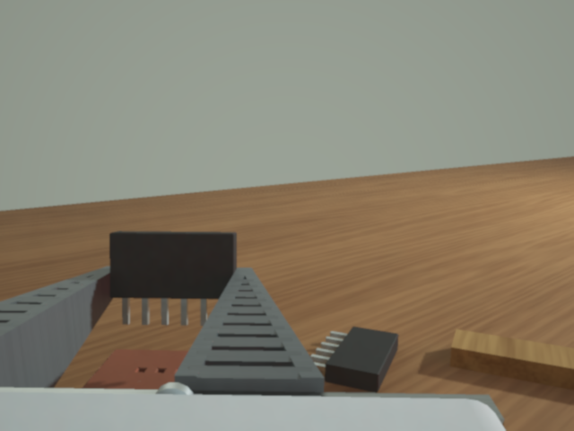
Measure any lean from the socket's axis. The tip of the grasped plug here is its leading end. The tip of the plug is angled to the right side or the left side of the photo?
It is angled to the left side.
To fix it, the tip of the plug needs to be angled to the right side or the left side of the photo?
It needs to be angled to the right side.
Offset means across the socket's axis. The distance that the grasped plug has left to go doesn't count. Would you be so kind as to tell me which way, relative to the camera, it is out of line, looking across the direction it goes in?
Away from the camera
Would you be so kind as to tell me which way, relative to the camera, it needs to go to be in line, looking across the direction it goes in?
Toward the camera
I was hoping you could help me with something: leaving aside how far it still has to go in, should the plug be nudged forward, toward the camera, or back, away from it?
forward
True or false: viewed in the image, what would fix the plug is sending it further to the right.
True
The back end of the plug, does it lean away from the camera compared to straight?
Yes
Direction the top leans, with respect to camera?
Away from the camera.
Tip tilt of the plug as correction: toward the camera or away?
As correction, the tip should be tilted 8° away from the camera.
